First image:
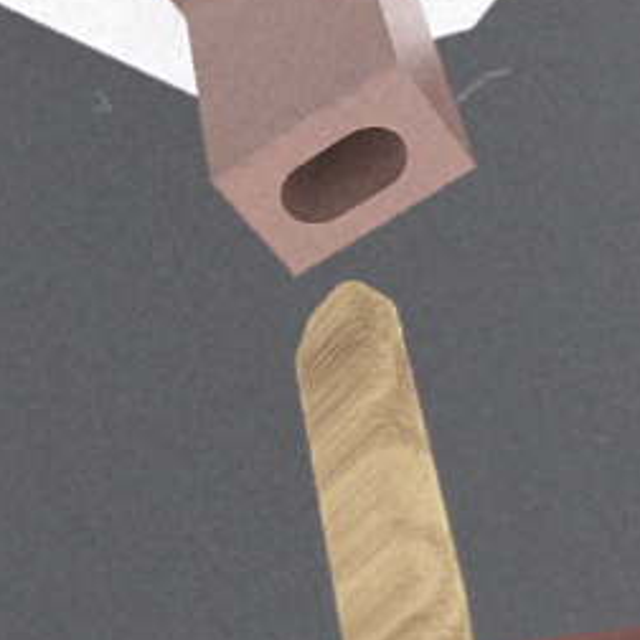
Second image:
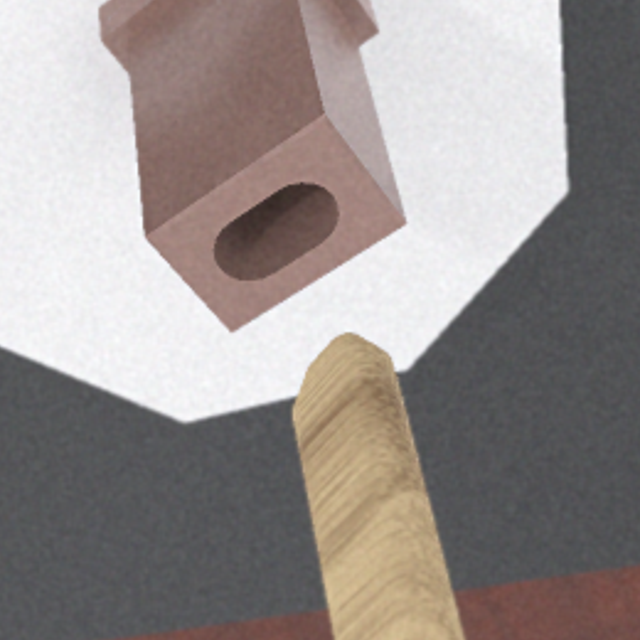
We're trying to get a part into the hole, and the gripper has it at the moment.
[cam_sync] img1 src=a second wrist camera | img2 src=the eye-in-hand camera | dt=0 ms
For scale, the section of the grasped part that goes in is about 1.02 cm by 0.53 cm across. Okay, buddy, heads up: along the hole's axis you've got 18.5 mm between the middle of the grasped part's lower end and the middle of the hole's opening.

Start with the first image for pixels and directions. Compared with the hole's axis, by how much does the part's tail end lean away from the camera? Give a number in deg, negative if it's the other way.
-1

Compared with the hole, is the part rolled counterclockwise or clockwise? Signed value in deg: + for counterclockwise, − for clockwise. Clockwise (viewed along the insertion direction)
21

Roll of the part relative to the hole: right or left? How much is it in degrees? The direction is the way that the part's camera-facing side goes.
Left, 21°

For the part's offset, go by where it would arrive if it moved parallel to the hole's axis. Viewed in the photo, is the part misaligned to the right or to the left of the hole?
Left

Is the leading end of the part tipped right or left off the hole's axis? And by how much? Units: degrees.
Right, 1°

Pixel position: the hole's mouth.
(343, 176)

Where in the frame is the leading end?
(338, 308)

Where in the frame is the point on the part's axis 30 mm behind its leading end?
(392, 570)

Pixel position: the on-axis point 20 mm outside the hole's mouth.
(378, 318)

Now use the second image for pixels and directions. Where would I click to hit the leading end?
(335, 359)

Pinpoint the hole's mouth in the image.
(275, 233)

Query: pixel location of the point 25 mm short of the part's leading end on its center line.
(382, 575)

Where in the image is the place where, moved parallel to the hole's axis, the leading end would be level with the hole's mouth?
(309, 232)

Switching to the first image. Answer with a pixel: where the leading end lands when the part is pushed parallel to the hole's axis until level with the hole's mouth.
(310, 177)

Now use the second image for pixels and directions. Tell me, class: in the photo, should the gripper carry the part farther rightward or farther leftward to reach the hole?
It should carry it farther leftward.

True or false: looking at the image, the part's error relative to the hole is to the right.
True
